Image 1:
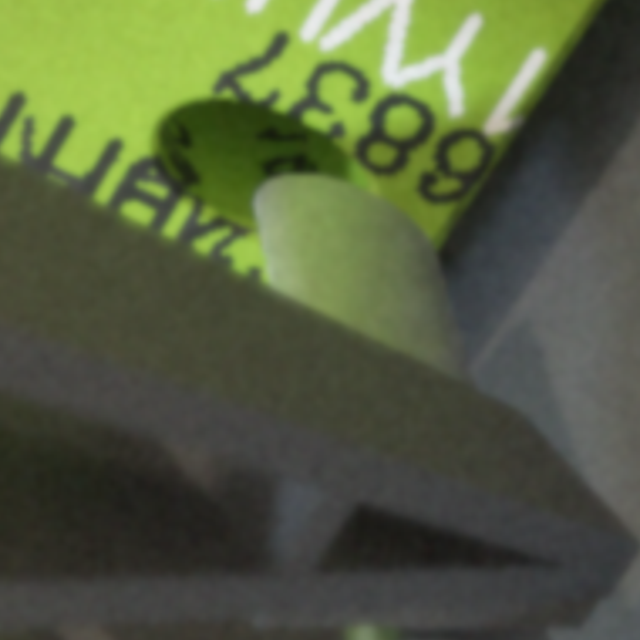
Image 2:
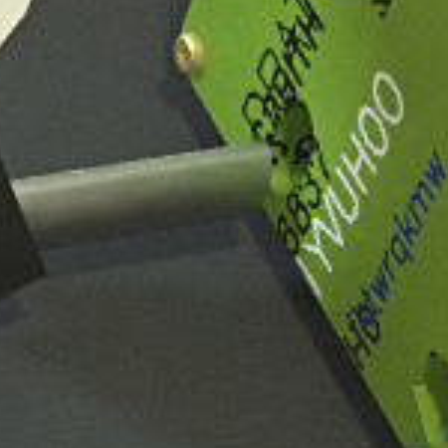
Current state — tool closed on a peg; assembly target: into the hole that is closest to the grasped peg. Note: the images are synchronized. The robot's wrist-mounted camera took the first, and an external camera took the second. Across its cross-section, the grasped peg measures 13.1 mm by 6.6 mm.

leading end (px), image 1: (347, 233)
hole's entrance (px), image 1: (267, 174)
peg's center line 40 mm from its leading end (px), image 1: (441, 605)
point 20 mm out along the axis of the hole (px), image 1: (311, 333)
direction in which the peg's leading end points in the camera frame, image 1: [-0.26, -0.61, 0.75]
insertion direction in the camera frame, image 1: [-0.28, -0.60, 0.75]
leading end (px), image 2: (255, 179)
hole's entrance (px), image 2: (289, 147)
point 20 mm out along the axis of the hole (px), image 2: (149, 173)
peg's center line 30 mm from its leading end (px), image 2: (42, 213)
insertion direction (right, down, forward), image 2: [0.95, -0.18, 0.24]
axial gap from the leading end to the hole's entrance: 3.4 mm
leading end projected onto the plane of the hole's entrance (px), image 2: (278, 175)
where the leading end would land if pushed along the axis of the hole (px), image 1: (339, 208)

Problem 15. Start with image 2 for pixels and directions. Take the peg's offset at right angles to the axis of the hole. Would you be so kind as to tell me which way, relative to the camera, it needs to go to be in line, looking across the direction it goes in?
Toward the camera

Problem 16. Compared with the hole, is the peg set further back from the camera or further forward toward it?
Further back

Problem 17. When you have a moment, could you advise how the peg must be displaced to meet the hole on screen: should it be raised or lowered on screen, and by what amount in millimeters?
Raised, 3.3 mm

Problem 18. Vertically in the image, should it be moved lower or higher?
Higher

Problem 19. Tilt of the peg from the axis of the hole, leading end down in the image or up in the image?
down

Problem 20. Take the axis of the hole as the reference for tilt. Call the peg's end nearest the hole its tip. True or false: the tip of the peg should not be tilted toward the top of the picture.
False
